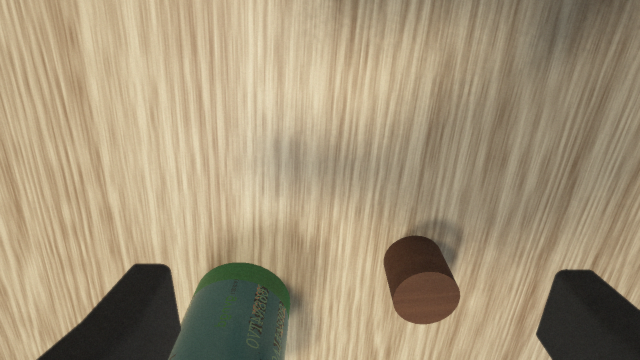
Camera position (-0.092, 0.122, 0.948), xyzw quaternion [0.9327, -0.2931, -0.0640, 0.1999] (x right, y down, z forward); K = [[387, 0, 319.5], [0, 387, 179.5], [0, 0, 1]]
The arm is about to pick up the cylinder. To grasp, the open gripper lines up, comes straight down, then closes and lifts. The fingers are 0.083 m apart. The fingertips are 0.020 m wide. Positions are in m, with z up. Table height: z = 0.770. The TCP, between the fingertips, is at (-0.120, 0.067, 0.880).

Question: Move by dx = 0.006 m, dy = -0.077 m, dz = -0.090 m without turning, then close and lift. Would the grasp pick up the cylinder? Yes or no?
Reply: Yes
